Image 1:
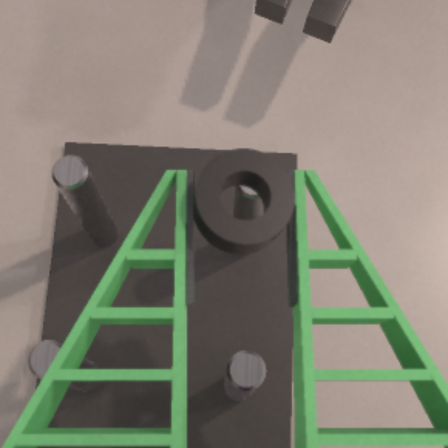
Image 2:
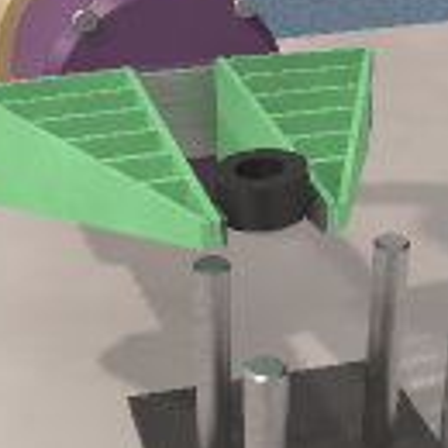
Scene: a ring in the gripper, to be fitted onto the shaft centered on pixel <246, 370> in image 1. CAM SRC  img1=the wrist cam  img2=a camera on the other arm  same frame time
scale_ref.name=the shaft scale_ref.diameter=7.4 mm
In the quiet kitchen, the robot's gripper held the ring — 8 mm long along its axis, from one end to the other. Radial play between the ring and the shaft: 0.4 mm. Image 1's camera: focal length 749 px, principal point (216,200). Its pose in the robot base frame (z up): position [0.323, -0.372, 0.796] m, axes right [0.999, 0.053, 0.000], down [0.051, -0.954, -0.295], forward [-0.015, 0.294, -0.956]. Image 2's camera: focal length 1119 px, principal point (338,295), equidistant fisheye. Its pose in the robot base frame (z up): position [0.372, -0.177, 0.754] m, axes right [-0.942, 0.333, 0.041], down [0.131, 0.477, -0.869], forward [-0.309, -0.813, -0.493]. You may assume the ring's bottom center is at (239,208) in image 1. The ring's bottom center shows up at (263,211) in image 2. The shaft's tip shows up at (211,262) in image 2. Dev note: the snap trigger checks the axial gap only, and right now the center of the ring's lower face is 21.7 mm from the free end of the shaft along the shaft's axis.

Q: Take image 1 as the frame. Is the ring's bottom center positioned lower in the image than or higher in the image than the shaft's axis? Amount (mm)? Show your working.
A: Bottom at (239,208), shaft at (246,370)
Gap along the axis ≈ 21.7 mm
Pushed straight on, it lands at (236,240)
Its miss has a component of 129.5 px up in the image
Scale that way ≈ 5.24 px/mm
Offset = 129.5 / 5.24 = 24.7 mm
Answer: higher, 24.7 mm
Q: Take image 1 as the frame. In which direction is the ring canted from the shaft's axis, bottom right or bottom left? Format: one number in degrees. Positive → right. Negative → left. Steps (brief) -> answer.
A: Bottom at (239,208)
10 mm back along its center line: (247,191)
If it were straight, that would be at (241,190)
The difference has a component of 6.2 px right
At about 6.48 px/mm, that's 6.2 / 6.48 = 1.0 mm
Its upper end leans asin(1.0 / 10) = 6° that way, so its bottom points left
Answer: -6
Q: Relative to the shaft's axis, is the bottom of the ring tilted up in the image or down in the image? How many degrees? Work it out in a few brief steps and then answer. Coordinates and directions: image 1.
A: Bottom at (239,208)
10 mm back along its center line: (247,191)
If it were straight, that would be at (241,190)
The difference has a component of 0.4 px down in the image
At about 6.16 px/mm, that's 0.4 / 6.16 = 0.1 mm
Its upper end leans asin(0.1 / 10) = 1° that way, so its bottom points up in the image
Answer: up, 1°
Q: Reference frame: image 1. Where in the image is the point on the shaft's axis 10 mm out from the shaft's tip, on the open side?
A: (248,365)
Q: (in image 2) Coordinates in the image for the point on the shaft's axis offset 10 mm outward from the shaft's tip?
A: (210,215)
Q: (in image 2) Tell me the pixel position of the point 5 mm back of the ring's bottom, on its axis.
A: (261,183)
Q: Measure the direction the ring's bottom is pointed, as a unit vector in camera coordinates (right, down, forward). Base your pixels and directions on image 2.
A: [0.05, 0.85, 0.52]
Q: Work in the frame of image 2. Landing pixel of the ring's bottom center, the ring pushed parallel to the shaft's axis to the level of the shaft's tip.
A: (262,324)
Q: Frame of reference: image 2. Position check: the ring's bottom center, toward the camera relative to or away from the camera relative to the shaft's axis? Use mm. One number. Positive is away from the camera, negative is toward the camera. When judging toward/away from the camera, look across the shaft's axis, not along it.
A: -23.0
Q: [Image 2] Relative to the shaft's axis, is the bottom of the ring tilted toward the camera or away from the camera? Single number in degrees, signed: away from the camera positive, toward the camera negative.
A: 1
